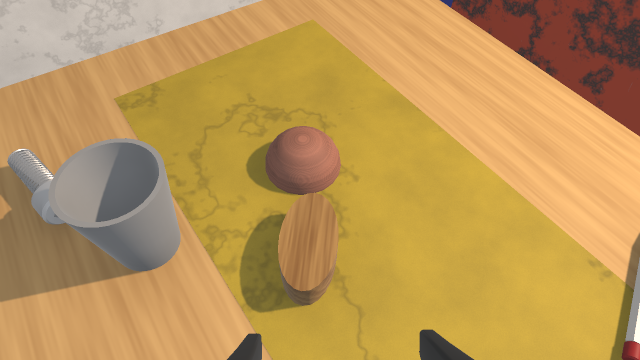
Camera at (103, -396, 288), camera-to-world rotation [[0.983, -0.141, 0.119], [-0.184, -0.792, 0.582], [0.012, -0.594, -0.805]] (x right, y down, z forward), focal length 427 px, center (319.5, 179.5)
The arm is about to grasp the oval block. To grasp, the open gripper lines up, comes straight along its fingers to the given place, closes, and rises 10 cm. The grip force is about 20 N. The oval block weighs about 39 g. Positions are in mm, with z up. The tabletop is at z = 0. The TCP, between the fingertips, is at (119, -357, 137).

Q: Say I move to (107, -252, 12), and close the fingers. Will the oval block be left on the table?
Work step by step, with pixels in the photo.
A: Open fingertips: (246, 249) and (321, 247)
Their height above the table: 12 mm
Way in: a finger hits the oval block at (327, 261).
Answer: Yes

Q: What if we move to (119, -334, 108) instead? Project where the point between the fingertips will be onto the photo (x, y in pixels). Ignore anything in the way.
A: (326, 309)

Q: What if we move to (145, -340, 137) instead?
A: (399, 283)

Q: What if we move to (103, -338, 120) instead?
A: (288, 315)

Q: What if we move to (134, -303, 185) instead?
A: (357, 129)
